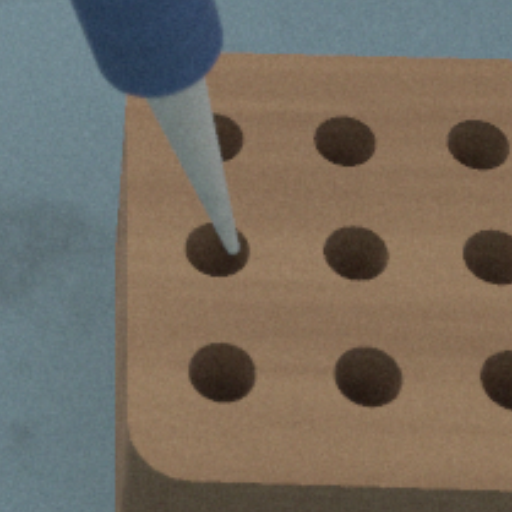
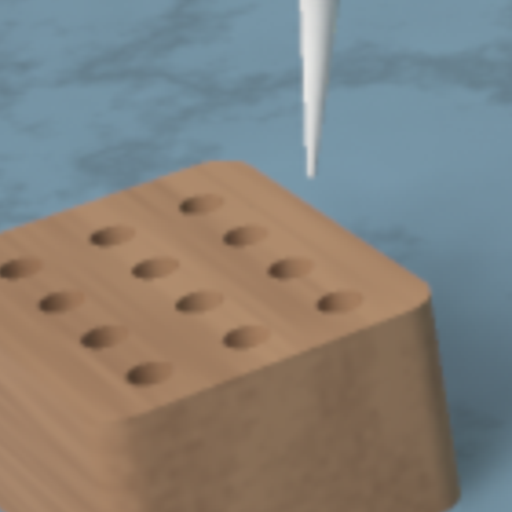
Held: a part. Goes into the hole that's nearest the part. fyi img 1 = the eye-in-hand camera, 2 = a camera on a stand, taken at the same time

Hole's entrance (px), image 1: [222, 372]
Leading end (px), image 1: [233, 248]
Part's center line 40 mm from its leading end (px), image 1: [163, 54]
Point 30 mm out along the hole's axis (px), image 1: [245, 244]
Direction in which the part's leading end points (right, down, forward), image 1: [0.27, 0.54, 0.80]
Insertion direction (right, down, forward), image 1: [0.01, 0.61, 0.79]
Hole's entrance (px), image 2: [339, 302]
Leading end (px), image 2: [311, 174]
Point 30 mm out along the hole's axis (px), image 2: [314, 151]
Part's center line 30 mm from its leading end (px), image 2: [318, 32]
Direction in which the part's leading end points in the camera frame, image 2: [-0.15, 0.81, 0.57]
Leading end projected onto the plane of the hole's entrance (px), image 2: [333, 307]
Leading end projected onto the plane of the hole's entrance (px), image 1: [213, 359]
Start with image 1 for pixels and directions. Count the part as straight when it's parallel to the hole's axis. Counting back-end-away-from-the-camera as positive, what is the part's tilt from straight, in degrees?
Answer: -7 degrees
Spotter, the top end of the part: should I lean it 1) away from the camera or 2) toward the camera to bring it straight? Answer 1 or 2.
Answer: 1
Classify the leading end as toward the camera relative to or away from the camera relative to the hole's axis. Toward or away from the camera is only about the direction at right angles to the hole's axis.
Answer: Away
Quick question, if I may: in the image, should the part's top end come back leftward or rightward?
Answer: It should come back 14° rightward.
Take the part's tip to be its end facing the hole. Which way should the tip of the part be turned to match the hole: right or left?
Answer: Left
